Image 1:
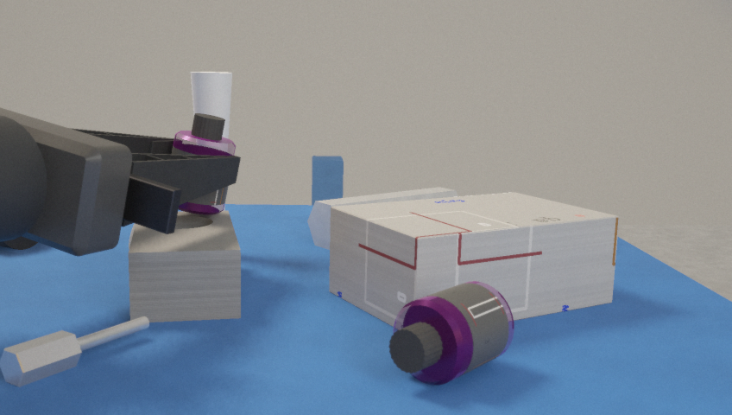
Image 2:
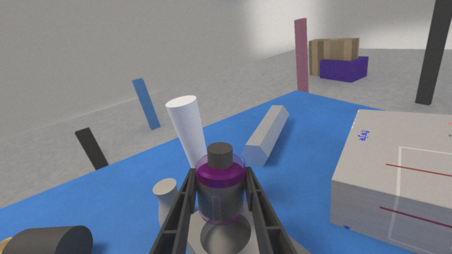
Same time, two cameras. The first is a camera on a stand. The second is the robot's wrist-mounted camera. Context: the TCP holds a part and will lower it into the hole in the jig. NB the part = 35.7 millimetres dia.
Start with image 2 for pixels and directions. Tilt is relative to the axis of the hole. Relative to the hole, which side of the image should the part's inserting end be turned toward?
Right
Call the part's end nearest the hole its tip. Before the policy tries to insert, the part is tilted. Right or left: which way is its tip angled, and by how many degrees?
Left, 11 degrees
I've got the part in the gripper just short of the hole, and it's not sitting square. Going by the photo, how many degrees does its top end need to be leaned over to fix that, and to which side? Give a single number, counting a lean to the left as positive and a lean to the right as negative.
11°
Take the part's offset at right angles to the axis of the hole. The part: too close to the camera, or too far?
Too far
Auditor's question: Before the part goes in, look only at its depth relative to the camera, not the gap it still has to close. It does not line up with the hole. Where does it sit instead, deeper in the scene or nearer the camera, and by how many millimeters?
Deeper in the scene, 16.3 mm
